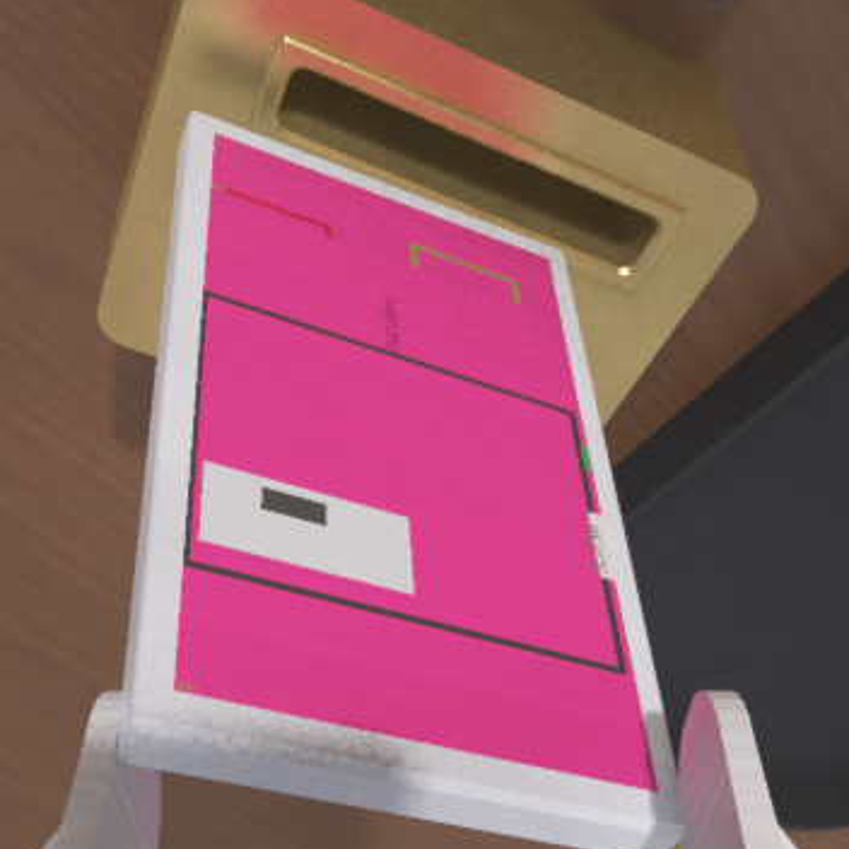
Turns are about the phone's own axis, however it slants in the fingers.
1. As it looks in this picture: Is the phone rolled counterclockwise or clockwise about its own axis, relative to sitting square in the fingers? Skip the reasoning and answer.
clockwise
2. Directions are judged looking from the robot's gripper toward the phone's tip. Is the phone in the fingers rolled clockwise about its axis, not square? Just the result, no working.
yes
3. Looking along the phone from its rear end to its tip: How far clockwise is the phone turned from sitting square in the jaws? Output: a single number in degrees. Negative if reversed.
24
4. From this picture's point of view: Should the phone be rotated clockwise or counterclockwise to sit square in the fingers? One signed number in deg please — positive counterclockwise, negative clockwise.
24
